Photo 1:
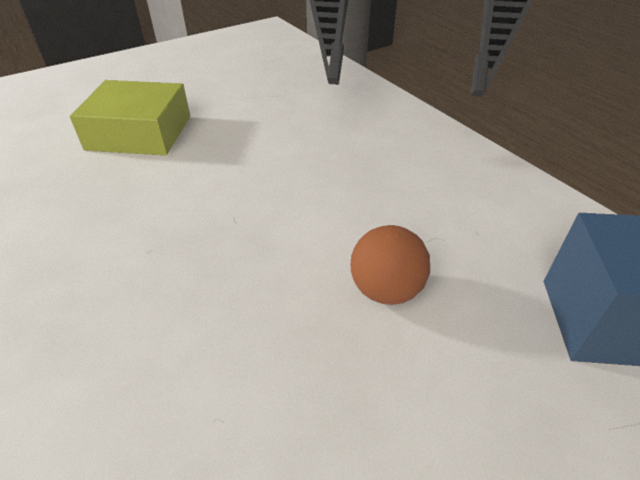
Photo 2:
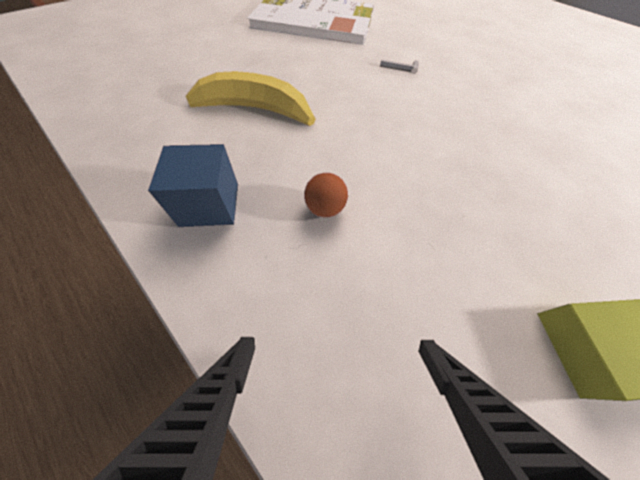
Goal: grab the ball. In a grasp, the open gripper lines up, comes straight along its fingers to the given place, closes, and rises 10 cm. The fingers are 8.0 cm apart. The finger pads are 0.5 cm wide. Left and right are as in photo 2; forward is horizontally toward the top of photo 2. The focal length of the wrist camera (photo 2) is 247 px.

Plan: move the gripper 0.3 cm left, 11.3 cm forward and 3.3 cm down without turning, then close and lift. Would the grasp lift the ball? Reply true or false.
true
